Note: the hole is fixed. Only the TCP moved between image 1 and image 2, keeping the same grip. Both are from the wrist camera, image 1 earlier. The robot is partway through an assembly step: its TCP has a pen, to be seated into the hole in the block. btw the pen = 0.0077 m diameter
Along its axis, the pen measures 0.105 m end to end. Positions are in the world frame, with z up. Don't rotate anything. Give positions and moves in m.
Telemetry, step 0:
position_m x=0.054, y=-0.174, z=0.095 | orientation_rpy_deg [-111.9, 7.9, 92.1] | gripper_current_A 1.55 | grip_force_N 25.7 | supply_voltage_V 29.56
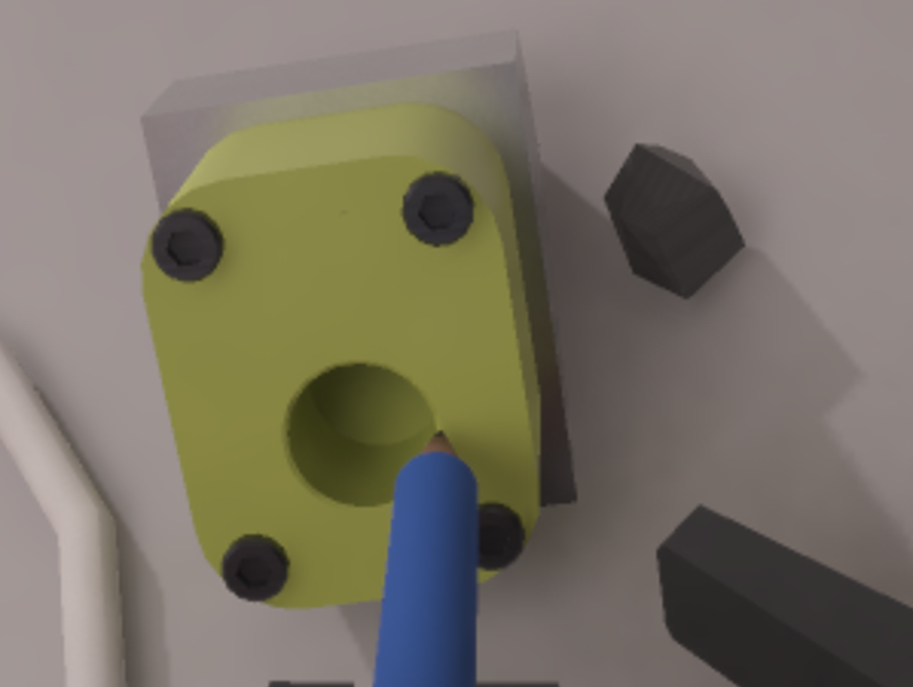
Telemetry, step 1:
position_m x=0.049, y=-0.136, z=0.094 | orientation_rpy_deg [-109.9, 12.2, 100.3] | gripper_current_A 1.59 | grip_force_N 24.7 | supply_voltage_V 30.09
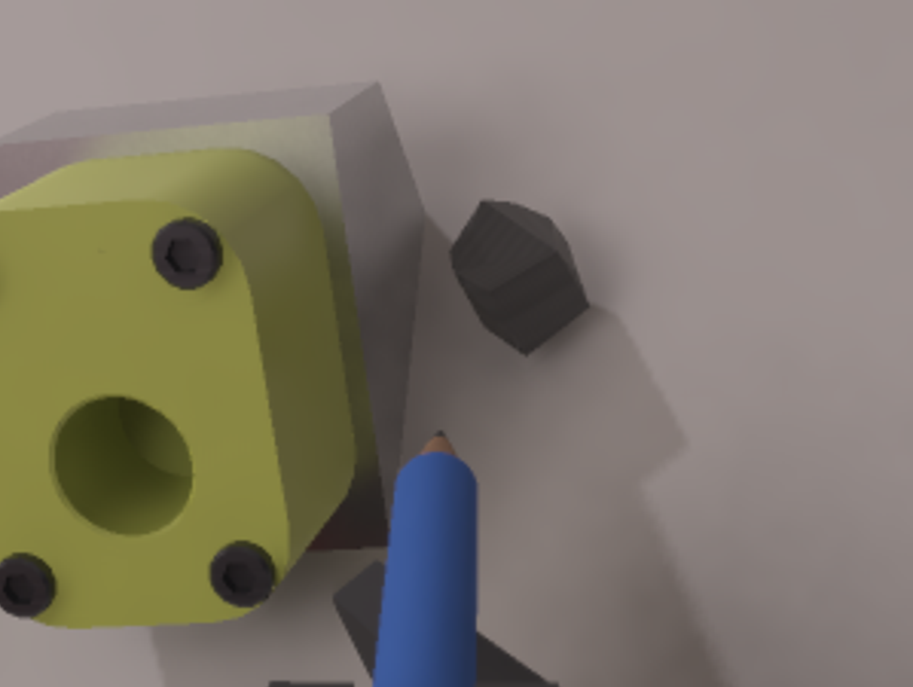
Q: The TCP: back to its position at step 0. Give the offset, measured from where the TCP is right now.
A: x=0.005, y=-0.038, z=0.001
